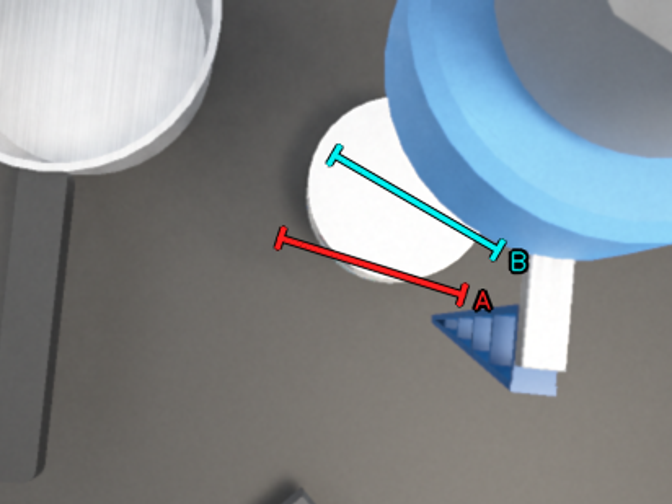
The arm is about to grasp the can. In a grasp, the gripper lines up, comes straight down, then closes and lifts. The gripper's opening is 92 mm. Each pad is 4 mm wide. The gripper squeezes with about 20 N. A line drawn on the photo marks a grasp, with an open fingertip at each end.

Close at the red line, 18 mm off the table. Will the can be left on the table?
Yes
